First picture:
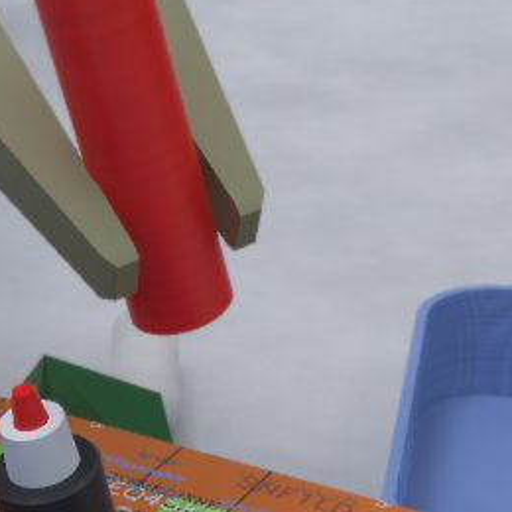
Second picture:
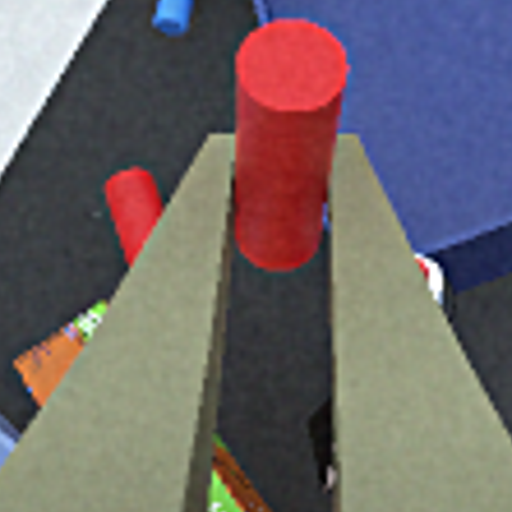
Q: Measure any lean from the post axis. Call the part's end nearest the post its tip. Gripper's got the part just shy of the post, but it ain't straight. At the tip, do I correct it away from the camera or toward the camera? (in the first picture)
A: Away
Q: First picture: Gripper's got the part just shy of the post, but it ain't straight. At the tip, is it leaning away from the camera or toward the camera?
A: Toward
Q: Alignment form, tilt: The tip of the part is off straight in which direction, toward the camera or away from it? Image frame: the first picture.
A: The tip is off straight by 2° toward the camera.
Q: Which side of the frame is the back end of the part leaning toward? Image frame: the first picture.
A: Left
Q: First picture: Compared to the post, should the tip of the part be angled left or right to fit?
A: Left.
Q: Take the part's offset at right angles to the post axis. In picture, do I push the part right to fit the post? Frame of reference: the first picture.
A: No
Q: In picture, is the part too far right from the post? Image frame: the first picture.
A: Yes
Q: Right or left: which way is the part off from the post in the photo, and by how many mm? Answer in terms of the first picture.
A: Right, 24 mm
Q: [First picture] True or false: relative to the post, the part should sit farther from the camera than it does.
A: False
